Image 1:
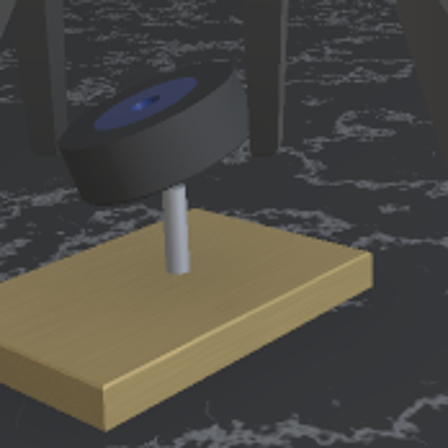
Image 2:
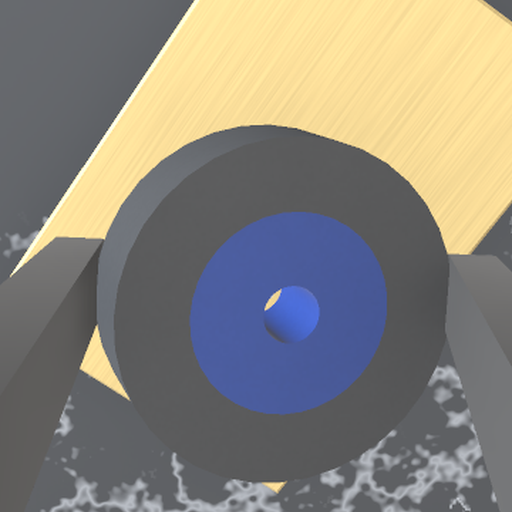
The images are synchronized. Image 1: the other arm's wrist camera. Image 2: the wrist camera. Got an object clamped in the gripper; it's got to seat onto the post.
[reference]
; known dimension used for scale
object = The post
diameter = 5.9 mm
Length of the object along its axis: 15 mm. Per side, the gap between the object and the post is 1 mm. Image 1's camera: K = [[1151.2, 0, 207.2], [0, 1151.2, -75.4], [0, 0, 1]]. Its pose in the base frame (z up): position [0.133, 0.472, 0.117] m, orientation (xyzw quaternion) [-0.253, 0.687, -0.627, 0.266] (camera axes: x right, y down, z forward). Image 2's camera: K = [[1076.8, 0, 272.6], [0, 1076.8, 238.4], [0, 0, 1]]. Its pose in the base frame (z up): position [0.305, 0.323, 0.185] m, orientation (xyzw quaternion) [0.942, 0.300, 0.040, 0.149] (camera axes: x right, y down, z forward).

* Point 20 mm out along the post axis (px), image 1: (169, 107)
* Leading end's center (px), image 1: (169, 158)
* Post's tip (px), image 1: (173, 186)
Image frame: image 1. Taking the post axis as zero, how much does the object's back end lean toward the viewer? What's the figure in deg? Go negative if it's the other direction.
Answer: 2
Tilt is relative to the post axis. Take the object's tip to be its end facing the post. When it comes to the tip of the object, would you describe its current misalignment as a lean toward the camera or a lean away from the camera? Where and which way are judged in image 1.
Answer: Away
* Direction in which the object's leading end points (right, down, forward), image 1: [0.39, 0.91, 0.11]
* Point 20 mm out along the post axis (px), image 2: (253, 336)
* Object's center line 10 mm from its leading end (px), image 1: (153, 121)
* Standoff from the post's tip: 8.0 mm
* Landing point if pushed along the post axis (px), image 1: (171, 189)
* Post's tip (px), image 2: (257, 285)
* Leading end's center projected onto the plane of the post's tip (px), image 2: (257, 268)
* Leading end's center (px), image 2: (256, 287)
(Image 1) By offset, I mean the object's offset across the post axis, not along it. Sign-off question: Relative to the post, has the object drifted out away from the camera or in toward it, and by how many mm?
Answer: In toward the camera, 2.6 mm
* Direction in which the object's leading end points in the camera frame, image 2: [-0.32, -0.20, 0.93]
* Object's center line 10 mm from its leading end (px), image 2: (278, 304)
